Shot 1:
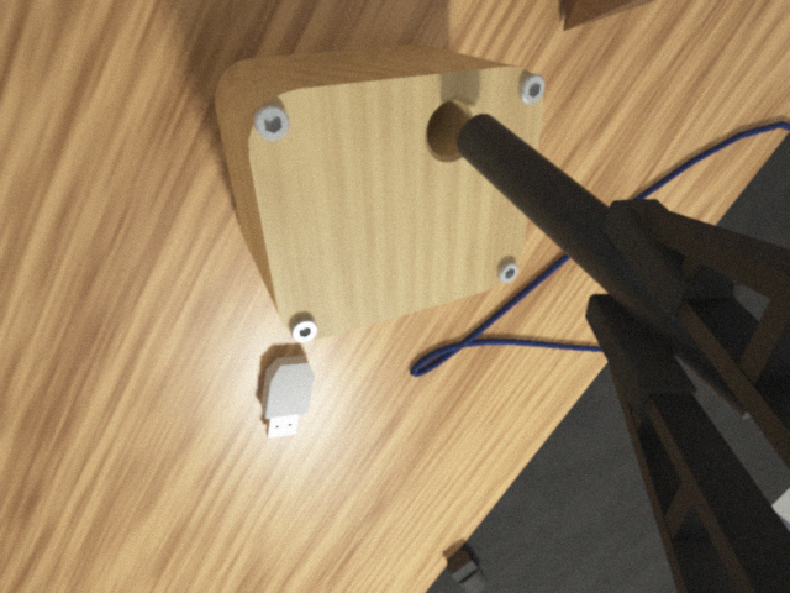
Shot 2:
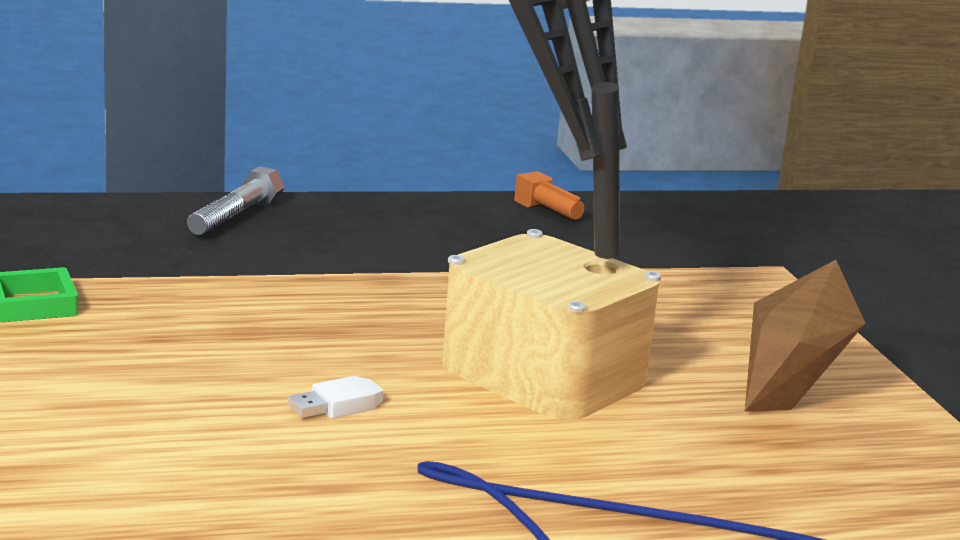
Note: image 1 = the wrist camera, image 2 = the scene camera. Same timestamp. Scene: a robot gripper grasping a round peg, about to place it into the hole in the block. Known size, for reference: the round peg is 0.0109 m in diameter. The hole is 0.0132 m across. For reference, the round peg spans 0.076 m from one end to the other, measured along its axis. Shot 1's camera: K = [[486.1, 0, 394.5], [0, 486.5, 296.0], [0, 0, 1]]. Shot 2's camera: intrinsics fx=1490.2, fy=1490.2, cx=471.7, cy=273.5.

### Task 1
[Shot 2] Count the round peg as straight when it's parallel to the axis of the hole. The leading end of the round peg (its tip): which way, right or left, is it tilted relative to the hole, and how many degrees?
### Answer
Right, 6°

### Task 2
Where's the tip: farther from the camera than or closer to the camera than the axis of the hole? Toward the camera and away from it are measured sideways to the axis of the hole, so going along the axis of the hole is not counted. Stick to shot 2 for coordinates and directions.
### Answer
Closer

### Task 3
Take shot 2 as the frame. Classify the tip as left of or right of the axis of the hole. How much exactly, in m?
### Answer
0.0017 m right

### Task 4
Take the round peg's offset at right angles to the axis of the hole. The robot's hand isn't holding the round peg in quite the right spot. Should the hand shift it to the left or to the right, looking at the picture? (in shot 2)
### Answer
It should shift it to the left.

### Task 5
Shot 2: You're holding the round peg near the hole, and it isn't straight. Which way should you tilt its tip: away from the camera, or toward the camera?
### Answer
toward

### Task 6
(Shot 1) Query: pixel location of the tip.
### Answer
[477, 136]

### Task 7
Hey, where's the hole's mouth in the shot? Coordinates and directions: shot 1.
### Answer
[452, 130]

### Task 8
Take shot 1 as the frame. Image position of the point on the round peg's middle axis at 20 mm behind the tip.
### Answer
[528, 180]

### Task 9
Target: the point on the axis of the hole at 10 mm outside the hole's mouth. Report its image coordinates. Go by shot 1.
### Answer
[475, 141]

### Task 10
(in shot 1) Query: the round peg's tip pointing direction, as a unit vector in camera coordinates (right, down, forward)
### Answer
[-0.42, -0.66, 0.62]

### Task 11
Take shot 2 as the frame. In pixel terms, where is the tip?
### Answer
[607, 252]

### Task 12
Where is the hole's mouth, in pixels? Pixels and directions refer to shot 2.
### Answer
[601, 267]

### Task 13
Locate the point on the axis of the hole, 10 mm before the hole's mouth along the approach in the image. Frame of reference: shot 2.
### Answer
[604, 245]

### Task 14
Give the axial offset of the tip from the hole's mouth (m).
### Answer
0.0075

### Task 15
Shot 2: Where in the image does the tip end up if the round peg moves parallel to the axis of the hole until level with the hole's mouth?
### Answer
[605, 268]

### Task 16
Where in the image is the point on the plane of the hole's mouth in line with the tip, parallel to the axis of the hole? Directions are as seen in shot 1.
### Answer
[459, 128]
